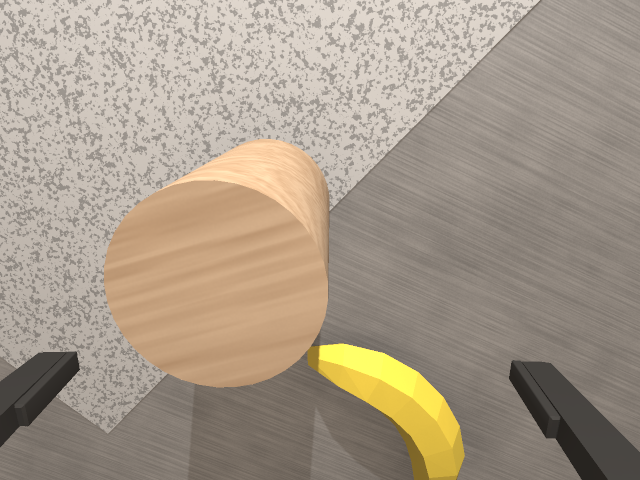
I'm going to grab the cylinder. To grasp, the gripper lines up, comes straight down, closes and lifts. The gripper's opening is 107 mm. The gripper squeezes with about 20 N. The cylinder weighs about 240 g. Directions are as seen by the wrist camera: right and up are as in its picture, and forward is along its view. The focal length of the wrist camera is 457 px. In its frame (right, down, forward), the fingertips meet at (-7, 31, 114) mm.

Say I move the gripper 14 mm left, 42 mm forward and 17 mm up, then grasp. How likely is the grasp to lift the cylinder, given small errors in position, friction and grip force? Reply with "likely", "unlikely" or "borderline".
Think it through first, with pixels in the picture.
Open fingertips: (101, 277) and (415, 283)
Their height above the table: 95 mm
Way in: clear.
The fingers overlap it by 22 mm from their tips.
Width at the pads: 65 mm
Once gripped, the pads press on it about 5° from head-on.
Weight: about 240 g
Center of mass: (250, 233), 6 mm horizontally from the middle of where it's gripped
The pads can hold that.
Answer: likely

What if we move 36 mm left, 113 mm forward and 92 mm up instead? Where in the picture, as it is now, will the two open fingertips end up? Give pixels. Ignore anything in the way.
(125, 116) and (340, 118)

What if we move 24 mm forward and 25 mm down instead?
(121, 420) and (476, 428)

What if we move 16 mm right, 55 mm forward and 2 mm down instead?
(201, 326) and (491, 331)

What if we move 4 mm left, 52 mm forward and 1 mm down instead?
(142, 324) and (437, 330)

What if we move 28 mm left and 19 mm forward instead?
(19, 342) and (385, 349)

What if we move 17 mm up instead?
(79, 292) and (509, 299)
